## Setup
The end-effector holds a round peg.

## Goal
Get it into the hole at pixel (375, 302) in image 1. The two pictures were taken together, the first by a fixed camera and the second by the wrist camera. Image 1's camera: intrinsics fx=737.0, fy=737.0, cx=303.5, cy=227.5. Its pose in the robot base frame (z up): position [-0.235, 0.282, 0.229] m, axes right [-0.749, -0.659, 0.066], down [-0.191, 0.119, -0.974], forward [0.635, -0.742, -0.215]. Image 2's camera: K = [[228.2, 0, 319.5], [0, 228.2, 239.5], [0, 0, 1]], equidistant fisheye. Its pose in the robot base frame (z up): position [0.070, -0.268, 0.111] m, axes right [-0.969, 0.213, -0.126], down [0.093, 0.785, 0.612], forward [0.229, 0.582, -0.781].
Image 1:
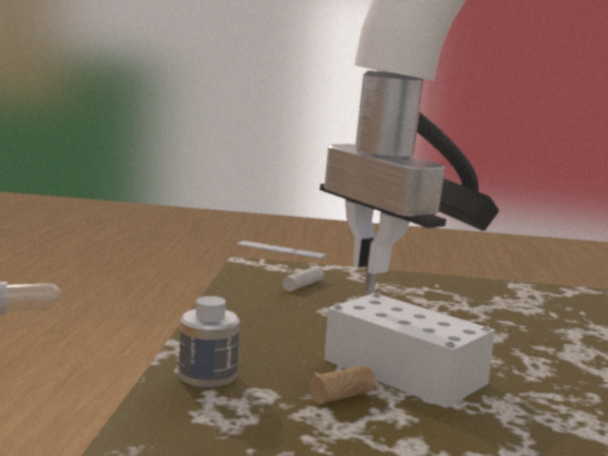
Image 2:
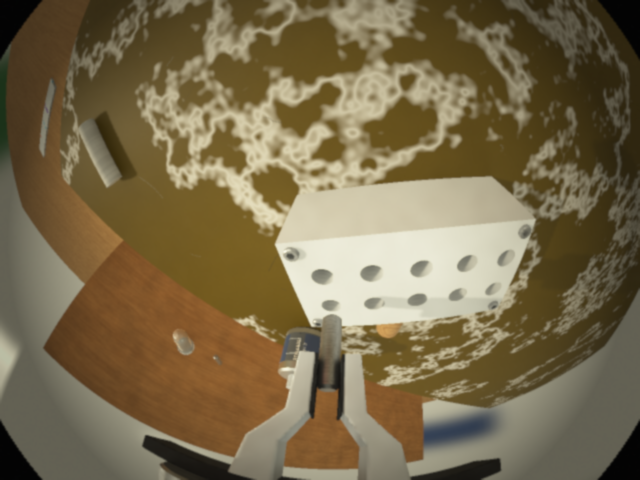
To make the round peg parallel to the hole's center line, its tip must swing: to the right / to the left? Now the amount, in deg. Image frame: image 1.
right, 2°
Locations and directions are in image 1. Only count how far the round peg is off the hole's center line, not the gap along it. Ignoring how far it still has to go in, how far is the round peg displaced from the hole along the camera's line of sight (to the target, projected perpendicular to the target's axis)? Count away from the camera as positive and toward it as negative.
-13.3 mm
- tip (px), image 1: [369, 292]
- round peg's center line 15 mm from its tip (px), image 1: [371, 274]
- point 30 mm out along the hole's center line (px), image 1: [378, 267]
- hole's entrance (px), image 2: [322, 277]
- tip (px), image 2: [332, 317]
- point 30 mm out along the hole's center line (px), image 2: [312, 337]
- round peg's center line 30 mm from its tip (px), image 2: [328, 382]
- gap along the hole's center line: 12.1 mm
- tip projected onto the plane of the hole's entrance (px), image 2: [334, 296]
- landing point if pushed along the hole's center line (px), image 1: [367, 306]
